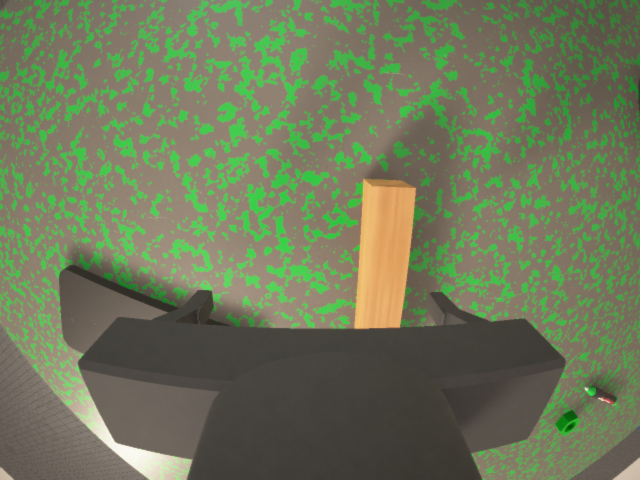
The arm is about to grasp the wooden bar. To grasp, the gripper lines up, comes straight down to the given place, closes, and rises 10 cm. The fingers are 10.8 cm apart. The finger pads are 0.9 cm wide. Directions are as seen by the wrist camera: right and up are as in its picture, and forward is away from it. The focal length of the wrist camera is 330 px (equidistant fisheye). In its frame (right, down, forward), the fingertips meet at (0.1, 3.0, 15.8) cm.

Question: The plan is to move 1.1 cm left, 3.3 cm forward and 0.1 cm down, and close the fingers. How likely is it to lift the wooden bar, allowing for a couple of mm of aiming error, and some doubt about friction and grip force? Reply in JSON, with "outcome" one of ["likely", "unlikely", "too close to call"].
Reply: {"outcome": "too close to call"}
